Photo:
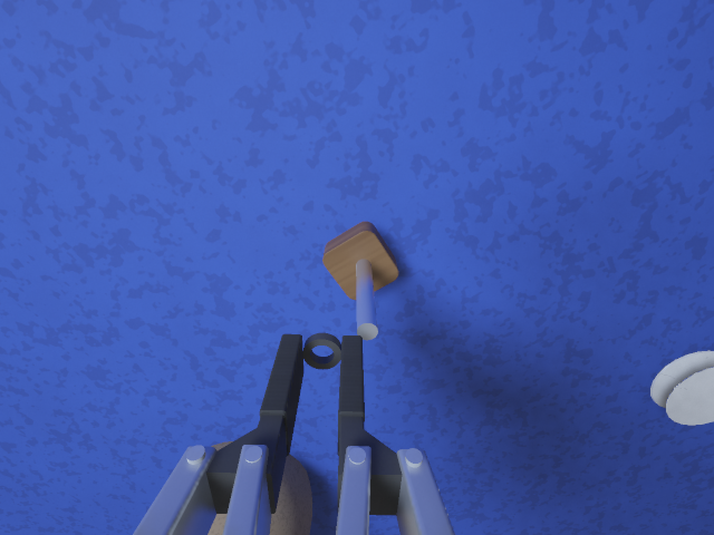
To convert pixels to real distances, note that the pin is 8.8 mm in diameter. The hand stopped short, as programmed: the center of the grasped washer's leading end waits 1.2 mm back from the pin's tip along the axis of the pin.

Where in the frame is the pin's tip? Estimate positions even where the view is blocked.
[367, 331]

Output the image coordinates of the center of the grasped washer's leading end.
[323, 347]

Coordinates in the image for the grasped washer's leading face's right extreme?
[341, 348]

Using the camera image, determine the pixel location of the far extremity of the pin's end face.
[366, 340]

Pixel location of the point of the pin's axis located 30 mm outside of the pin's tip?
[370, 385]

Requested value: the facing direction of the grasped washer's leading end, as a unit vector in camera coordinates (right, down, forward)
[-0.01, -0.45, 0.89]

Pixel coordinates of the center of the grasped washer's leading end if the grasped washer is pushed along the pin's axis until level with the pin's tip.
[323, 345]

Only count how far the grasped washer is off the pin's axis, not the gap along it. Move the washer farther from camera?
No

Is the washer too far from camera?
Yes

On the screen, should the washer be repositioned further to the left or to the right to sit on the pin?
It should be repositioned further to the right.

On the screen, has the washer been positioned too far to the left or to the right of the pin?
It has been positioned too far to the left.
